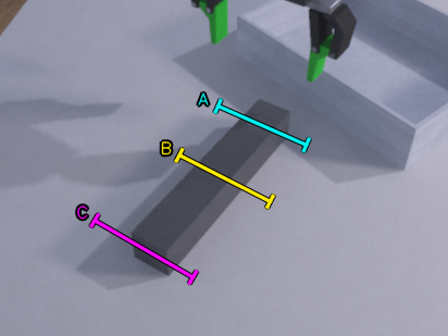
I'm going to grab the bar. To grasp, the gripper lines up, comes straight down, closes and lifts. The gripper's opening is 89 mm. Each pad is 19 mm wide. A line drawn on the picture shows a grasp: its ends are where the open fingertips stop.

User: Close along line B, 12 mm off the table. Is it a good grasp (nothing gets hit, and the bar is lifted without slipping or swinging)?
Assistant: Yes.
